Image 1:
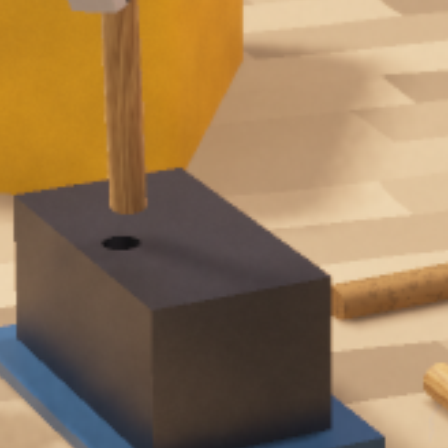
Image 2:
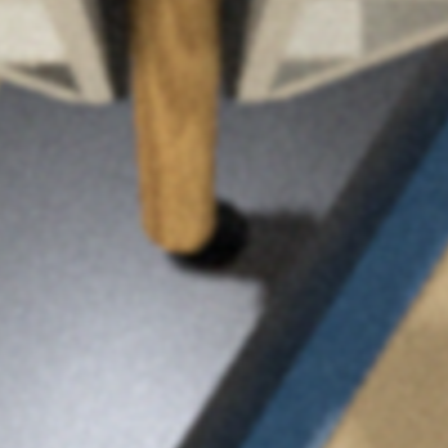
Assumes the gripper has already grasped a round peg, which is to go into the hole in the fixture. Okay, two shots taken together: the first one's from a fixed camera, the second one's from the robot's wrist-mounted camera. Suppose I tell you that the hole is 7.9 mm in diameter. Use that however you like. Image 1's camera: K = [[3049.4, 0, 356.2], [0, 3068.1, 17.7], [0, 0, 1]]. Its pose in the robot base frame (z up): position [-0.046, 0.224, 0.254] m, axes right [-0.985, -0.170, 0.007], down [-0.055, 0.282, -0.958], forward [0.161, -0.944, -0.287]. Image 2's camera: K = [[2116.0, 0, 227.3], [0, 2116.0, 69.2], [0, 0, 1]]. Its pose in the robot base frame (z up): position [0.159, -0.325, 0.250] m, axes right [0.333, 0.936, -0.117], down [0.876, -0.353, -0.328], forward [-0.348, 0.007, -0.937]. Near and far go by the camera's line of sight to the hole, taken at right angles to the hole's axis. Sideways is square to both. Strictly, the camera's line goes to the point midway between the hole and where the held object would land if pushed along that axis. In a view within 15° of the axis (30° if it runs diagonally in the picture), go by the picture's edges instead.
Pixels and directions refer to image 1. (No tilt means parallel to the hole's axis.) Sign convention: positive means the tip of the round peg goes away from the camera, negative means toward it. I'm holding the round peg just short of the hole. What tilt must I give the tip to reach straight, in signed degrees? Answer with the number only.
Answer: -8
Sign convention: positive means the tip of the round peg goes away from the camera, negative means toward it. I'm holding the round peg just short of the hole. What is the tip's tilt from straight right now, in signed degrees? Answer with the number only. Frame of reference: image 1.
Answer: 8
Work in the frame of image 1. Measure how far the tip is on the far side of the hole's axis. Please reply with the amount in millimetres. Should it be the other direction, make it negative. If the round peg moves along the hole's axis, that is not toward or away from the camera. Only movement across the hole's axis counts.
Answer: 2.3
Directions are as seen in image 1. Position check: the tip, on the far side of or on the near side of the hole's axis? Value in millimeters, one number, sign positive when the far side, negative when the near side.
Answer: 2.3
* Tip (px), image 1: (128, 205)
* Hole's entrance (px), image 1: (121, 243)
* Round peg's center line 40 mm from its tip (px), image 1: (120, 23)
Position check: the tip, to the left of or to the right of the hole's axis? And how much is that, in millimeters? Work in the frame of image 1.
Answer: Right, 1.5 mm
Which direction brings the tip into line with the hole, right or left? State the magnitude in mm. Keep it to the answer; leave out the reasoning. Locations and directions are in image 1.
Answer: Left, 1.5 mm
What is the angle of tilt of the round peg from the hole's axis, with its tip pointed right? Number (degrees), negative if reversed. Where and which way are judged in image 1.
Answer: 2
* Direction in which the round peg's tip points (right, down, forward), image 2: [-0.02, 0.39, 0.92]
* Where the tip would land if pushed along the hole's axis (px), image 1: (129, 238)
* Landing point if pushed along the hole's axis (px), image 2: (186, 234)
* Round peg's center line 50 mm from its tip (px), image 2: (174, 18)
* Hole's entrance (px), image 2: (212, 233)
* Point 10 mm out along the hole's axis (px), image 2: (200, 208)
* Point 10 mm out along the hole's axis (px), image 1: (120, 195)
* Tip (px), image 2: (177, 217)
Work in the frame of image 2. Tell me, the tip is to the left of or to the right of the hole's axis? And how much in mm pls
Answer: Left, 2.5 mm
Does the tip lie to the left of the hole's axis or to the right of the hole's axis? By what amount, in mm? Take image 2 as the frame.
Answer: Left, 2.5 mm
